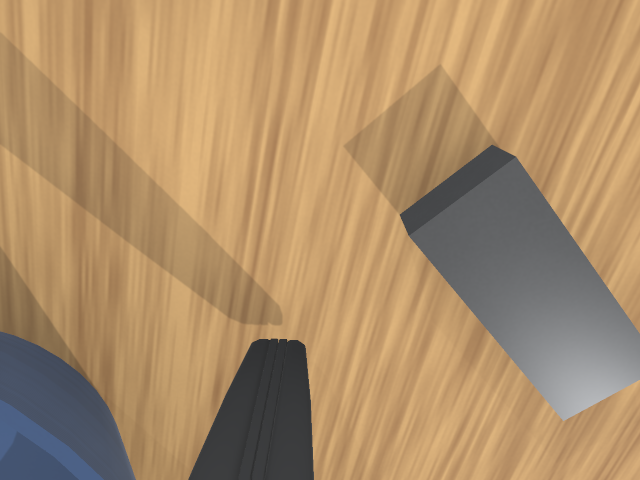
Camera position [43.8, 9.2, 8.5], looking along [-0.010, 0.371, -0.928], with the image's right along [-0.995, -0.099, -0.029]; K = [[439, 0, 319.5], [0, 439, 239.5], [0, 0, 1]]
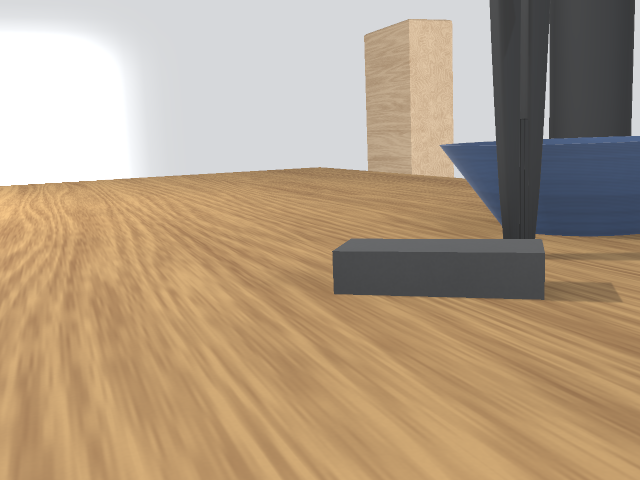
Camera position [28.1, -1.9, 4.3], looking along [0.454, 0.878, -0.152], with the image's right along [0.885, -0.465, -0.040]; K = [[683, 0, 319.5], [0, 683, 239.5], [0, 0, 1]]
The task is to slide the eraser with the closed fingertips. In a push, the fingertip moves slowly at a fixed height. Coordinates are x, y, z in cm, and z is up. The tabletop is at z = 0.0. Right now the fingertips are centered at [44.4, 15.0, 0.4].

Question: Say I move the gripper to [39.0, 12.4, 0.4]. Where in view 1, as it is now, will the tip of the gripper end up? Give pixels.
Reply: [557, 264]

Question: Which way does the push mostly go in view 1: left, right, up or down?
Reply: right

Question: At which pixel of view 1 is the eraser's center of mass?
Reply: [529, 289]

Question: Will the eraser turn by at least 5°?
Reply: Yes
